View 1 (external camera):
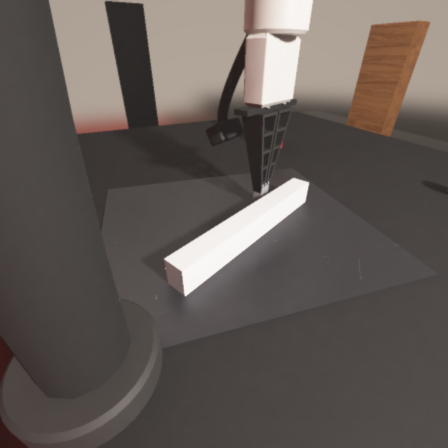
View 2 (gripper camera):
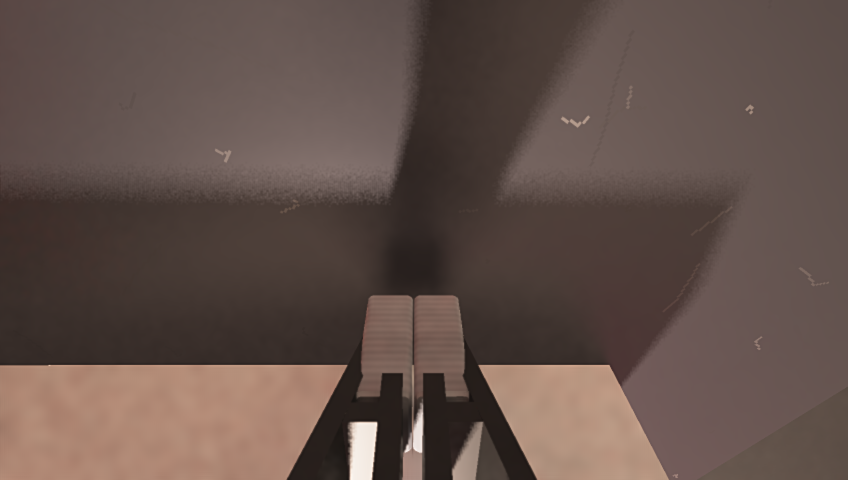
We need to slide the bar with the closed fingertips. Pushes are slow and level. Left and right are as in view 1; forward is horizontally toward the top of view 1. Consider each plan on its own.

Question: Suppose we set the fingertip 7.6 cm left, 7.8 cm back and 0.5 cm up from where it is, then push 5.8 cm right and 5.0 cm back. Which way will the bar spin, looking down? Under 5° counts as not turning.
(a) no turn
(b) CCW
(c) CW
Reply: b

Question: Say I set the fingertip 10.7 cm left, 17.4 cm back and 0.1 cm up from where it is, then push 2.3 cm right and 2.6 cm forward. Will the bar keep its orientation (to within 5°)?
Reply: Yes.

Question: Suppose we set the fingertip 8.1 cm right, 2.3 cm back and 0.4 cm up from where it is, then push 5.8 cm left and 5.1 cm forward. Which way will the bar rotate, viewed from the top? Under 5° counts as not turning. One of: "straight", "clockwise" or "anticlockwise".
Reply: anticlockwise

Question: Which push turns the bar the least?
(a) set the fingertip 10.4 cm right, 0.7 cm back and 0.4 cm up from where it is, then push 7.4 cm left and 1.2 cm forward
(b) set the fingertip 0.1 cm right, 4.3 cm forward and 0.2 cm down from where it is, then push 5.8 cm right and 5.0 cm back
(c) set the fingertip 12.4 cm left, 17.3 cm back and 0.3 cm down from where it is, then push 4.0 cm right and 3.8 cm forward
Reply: (c)

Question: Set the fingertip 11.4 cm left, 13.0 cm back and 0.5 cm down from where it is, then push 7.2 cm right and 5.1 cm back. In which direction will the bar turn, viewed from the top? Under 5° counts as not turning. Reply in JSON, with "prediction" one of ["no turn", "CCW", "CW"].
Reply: {"prediction": "CCW"}

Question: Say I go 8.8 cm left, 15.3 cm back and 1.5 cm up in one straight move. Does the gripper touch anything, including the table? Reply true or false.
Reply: true

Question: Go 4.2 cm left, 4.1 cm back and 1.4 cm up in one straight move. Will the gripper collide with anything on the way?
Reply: No

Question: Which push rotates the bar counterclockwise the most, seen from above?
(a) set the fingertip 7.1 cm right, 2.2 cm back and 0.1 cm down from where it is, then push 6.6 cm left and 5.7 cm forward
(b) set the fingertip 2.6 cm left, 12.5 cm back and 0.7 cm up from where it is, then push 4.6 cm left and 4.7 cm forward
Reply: (a)

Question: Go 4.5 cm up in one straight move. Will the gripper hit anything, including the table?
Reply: No
